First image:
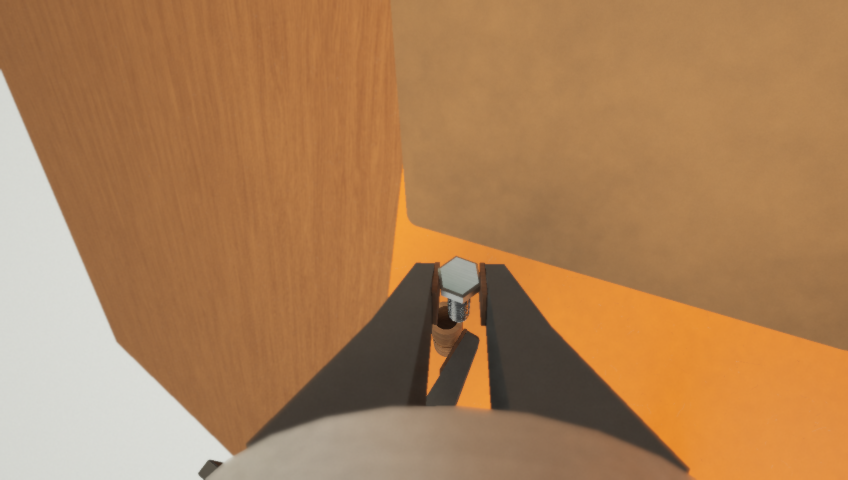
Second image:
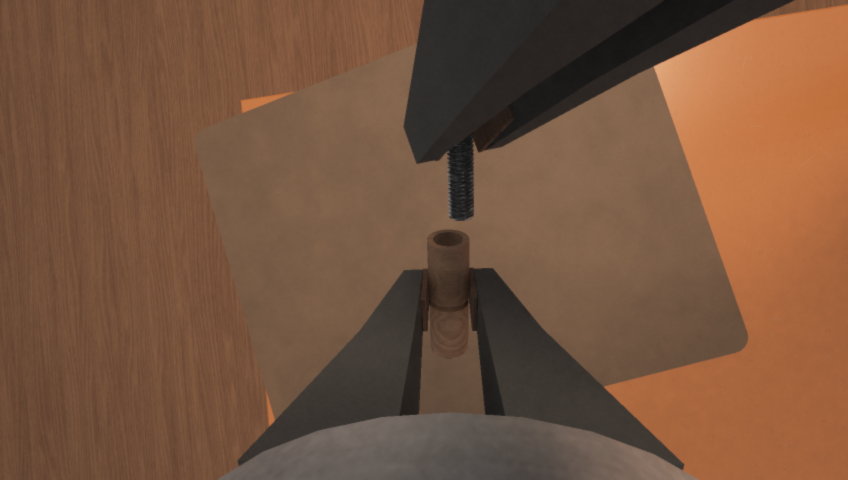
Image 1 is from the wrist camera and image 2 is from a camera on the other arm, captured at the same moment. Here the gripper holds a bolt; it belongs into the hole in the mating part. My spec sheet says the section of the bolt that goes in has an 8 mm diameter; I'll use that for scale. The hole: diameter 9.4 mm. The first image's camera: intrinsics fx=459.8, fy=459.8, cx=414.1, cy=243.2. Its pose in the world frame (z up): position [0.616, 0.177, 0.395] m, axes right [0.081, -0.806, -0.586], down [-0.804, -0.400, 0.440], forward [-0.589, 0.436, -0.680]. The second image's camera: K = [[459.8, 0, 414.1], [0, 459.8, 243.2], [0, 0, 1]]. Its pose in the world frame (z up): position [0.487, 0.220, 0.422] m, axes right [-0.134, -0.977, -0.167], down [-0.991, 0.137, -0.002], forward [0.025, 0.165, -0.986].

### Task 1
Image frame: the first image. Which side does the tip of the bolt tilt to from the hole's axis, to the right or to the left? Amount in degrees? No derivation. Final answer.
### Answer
0.2° left
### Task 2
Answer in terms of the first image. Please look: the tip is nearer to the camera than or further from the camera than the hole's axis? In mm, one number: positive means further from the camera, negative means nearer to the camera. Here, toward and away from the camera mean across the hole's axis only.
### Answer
-0.1
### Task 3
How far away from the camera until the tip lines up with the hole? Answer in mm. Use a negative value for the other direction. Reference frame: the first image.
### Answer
0.1
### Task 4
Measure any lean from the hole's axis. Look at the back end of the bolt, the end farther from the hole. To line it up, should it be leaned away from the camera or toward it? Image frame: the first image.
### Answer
Toward it
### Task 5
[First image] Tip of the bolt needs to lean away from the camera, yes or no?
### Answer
Yes
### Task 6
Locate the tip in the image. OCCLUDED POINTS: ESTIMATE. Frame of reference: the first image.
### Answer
(458, 312)
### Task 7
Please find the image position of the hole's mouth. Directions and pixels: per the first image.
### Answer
(446, 317)
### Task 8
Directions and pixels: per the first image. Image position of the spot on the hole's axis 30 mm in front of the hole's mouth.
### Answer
(444, 291)
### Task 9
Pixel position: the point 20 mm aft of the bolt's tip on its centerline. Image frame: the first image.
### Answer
(459, 292)
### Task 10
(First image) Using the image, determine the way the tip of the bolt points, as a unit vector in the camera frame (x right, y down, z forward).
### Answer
[0.08, 0.47, 0.88]
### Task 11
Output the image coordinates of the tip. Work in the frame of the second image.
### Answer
(461, 216)
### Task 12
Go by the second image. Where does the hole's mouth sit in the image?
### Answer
(448, 239)
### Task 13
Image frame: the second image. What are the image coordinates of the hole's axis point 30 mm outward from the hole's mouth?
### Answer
(447, 143)
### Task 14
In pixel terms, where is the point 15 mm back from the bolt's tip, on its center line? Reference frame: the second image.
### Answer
(460, 169)
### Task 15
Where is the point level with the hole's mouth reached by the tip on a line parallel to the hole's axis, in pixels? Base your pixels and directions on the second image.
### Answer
(461, 235)
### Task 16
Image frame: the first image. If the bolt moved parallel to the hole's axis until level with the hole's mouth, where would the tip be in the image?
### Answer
(458, 317)
